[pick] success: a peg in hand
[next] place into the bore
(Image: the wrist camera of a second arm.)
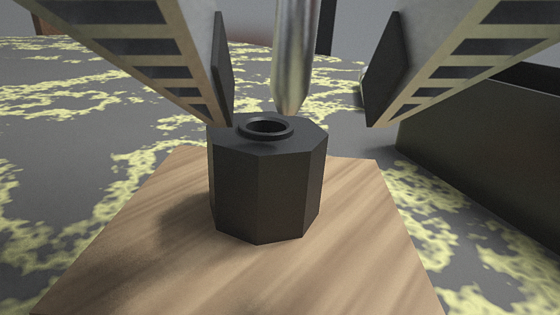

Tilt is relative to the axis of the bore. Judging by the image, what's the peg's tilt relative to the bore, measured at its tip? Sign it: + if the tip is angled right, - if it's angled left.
-2°
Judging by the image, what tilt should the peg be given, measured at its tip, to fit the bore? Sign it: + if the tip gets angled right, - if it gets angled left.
2°
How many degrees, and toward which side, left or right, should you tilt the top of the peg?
2 degrees, left
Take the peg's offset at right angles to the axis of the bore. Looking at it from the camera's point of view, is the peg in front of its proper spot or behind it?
front
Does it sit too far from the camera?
No.
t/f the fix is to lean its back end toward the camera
true
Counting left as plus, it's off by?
-7.8 mm
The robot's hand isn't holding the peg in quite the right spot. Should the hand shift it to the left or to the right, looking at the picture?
It should shift it to the left.
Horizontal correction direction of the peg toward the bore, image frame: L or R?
L
